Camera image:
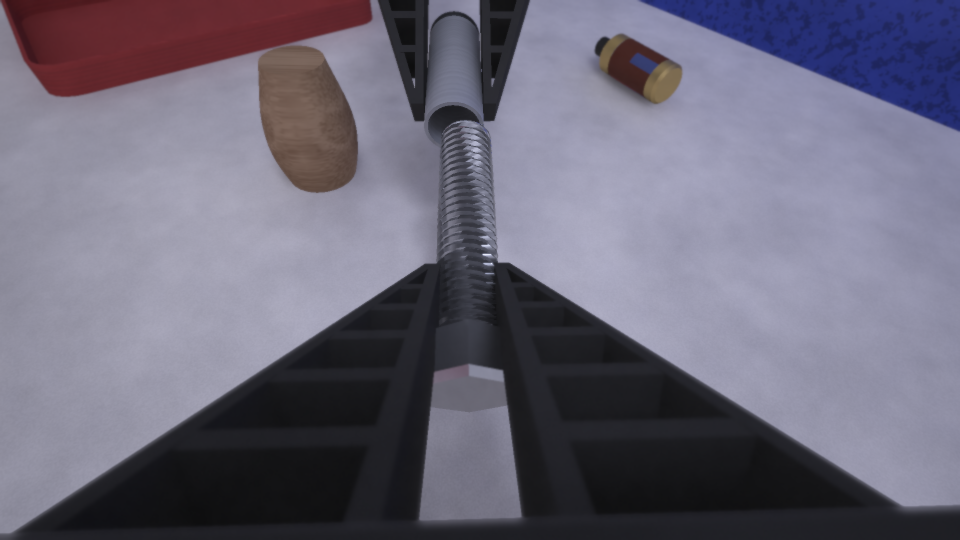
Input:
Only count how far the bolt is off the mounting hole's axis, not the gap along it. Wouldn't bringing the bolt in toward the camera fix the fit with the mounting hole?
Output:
Yes
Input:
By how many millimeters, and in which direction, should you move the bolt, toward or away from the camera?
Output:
0.8 mm toward the camera
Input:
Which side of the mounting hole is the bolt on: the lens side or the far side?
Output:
the far side
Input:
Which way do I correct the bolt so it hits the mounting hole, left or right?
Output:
left
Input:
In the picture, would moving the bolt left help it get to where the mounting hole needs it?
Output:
Yes
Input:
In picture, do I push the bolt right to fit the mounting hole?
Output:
No
